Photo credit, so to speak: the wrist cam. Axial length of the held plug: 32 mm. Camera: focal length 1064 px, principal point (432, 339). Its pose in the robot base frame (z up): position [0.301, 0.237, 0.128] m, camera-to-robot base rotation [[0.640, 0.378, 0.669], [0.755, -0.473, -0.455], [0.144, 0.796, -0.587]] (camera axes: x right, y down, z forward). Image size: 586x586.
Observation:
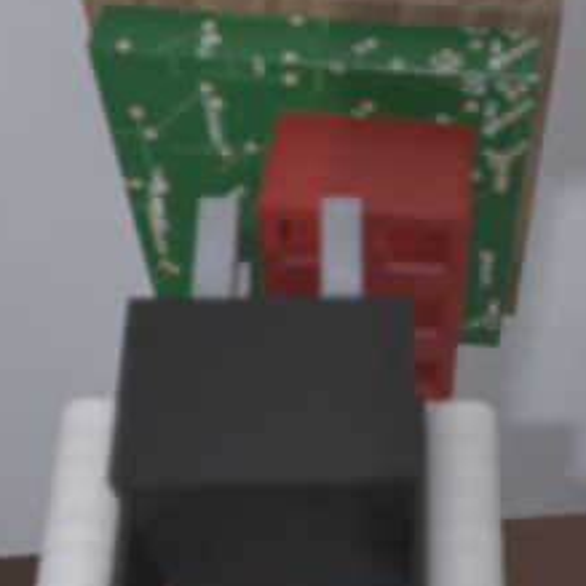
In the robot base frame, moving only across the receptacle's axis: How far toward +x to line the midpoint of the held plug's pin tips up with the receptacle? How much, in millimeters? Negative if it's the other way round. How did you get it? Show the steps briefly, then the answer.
Move to the right ≈ 9.0 mm, along [0.76, 0.62, 0.20]
Move further from the camera ≈ 9.1 mm, along [0.64, -0.77, -0.03]
x: 9.0 × 0.76 + 9.1 × 0.64 = 12.7 mm
So: 12.7
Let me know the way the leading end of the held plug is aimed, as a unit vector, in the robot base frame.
[-0.03, 0.17, -0.99]
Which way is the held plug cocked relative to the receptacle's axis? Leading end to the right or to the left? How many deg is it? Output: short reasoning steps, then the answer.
Leading end at (289, 272)
30 mm back along its center line: (281, 535)
If it were straight, that would be at (244, 518)
The difference has a component of 37.9 px to the right
At about 10.64 px/mm, that's 37.9 / 10.64 = 3.6 mm
Its tail end leans asin(3.6 / 30) = 7° that way, so its leading end points to the left
So: left, 7 degrees
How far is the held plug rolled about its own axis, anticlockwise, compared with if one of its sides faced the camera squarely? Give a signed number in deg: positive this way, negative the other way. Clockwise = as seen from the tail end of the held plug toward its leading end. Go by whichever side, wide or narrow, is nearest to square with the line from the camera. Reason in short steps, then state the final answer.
Across its leading end, its midline runs from (218, 273) to (360, 272)
Square to the camera, that would run from (217, 269) to (360, 275)
So it's rolled about 5° anticlockwise
So: 5
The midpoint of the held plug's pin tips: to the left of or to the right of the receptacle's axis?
left
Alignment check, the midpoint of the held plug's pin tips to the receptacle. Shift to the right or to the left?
right
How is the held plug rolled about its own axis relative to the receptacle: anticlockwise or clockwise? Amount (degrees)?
clockwise, 1 degree
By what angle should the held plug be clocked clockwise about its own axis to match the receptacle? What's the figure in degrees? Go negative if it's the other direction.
-1
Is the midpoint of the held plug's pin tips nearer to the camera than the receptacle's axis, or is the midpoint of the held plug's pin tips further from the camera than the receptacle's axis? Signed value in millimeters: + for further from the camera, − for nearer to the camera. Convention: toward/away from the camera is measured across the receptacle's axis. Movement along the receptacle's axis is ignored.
-9.1
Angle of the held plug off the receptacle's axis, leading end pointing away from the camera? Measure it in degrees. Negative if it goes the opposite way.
-7
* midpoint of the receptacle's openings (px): (363, 314)
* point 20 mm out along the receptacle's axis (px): (345, 460)
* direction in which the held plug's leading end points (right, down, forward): [-0.04, -0.88, 0.48]
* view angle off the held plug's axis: 58 degrees
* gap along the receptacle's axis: 2.8 mm
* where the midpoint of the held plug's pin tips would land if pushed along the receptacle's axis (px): (293, 253)
